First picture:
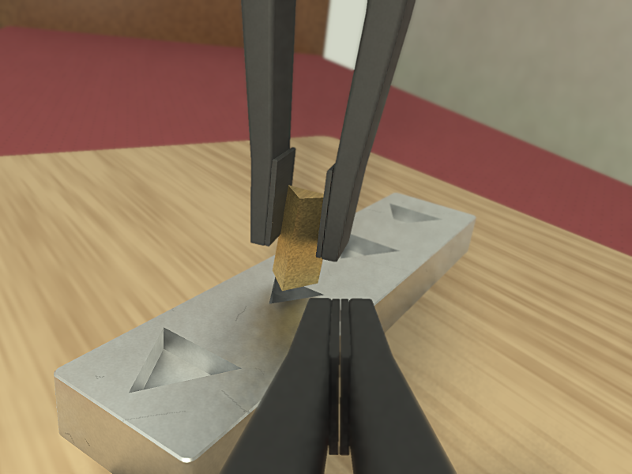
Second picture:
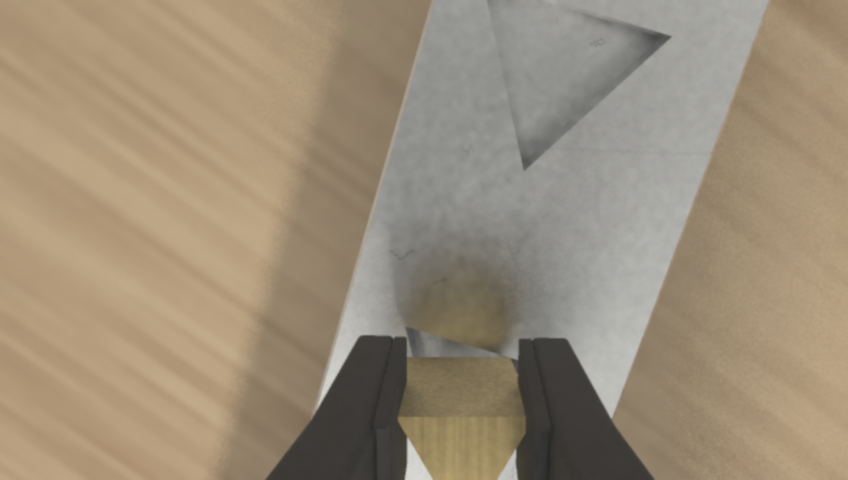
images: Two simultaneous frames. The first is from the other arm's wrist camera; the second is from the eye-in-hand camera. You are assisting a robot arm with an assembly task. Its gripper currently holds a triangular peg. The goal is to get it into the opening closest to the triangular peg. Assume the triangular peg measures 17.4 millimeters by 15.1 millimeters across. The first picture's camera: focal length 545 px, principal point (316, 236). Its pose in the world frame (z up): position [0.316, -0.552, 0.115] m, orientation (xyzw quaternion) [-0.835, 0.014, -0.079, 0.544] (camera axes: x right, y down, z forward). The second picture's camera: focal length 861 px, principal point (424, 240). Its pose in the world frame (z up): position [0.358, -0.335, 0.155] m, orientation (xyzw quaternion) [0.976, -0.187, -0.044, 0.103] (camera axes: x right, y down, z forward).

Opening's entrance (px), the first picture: (289, 290)
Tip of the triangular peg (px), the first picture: (290, 281)
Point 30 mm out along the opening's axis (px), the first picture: (298, 211)
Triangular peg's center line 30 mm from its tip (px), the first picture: (306, 199)
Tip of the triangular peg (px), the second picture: (455, 387)
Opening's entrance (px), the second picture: (456, 378)
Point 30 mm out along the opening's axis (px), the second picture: (453, 463)
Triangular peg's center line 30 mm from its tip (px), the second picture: (464, 450)
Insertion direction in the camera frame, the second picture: [0.05, -0.22, 0.97]
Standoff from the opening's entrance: 3.8 mm
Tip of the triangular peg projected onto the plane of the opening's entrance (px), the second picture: (456, 378)
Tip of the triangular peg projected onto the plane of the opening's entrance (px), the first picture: (289, 290)

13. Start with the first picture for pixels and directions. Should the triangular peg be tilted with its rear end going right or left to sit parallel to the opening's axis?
Left

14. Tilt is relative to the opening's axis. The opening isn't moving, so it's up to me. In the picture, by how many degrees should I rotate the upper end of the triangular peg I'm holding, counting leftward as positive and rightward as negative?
4°

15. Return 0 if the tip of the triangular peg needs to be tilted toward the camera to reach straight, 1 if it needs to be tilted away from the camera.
1

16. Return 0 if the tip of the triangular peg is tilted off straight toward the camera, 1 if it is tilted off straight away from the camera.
0

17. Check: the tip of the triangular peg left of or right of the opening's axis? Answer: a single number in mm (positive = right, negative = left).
0.0

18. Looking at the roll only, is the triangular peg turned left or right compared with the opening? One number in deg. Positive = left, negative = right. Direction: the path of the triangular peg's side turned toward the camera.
-17

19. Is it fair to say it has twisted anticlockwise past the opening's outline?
Yes
